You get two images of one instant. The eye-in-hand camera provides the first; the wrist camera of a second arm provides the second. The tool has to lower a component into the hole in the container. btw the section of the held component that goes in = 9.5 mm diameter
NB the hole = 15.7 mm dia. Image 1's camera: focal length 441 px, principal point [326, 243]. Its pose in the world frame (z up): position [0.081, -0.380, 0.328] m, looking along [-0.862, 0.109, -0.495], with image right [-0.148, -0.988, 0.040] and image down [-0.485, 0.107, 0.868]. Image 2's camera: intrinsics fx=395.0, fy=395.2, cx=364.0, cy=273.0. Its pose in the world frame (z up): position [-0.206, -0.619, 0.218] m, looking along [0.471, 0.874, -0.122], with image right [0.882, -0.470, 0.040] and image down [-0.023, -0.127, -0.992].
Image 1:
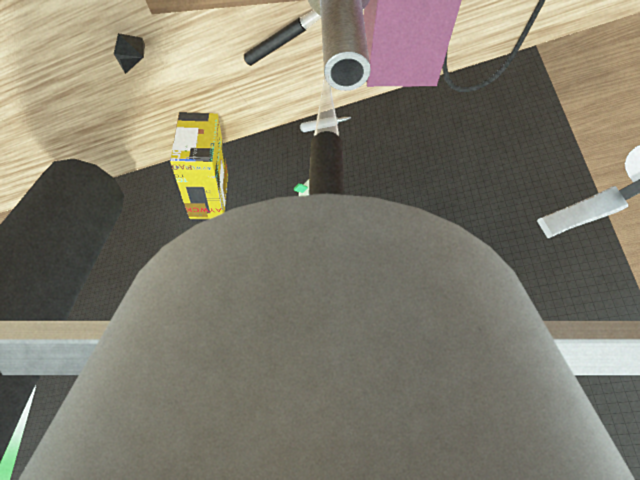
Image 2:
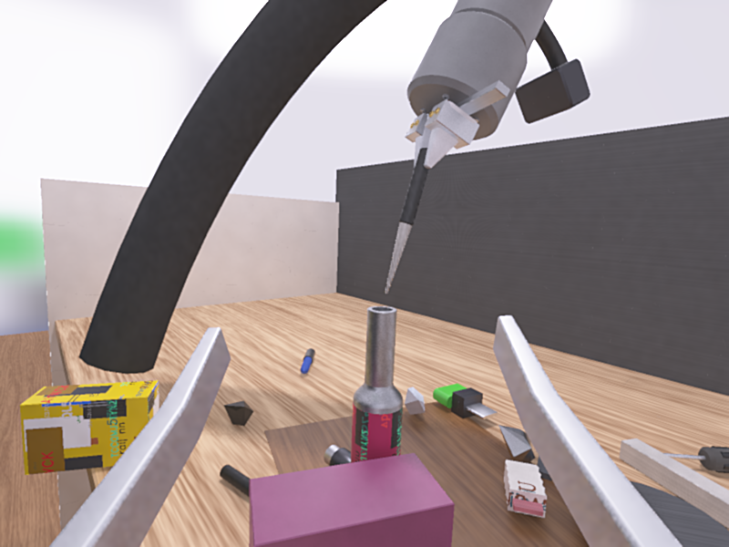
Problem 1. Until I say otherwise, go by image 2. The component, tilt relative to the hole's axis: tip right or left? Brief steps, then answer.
Tip at [386, 293]
50 mm back along its center line: [404, 230]
If it were straight, that would be at [389, 227]
The difference has a component of 15.4 px right
At about 1.34 px/mm, that's 15.4 / 1.34 = 11.5 mm
Its back end leans asin(11.5 / 50) = 13° that way, so its tip points left
Final answer: Left
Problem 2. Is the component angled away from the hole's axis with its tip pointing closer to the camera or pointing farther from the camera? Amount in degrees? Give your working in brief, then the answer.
If it were straight, the component would be seen about 80° from end-on
It's seen about 88° from end-on
Its back end leans 88 - 80 = 8° farther from the camera, so its tip points closer to the camera
Final answer: Closer, 8 deg
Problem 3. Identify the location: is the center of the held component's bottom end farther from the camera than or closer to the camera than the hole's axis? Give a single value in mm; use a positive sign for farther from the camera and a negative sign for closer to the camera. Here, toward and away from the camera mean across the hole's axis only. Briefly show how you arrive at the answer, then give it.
Image 2: tip at [386, 293], hole at [382, 309]
Image 1: tip at [326, 75], hole at [347, 72]
Let g be the gap along the axis, d the offset away from image 2's camera, and s the offset to the right in image 2
s ≈ 2.3 mm
In image 2 it looks 12.0 mm out along the axis: 0.98 g + 0.21 d = 12.0
In image 1 it looks -9.1 mm across the axis (right is positive): -0.87 d + 0.49 s = -9.1
Solving: g = 9.7 mm, d = 11.8 mm
Final answer: 11.8
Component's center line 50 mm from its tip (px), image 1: [326, 136]
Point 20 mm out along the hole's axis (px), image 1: [349, 103]
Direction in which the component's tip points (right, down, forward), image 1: [0.00, -0.71, 0.71]
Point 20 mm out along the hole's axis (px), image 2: [383, 282]
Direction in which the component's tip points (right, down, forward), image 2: [-0.28, 0.96, -0.01]
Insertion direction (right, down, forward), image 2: [-0.04, 0.99, 0.12]
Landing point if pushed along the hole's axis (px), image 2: [385, 306]
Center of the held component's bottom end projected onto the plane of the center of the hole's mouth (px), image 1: [325, 61]
